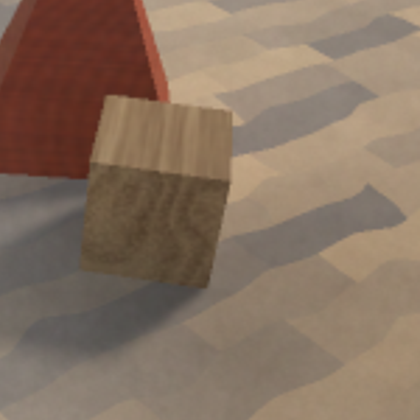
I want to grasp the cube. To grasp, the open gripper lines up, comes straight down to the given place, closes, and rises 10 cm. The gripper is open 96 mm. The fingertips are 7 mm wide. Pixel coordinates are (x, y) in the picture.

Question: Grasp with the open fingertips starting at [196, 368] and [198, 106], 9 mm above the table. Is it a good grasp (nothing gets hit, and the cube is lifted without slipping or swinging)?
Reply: Yes
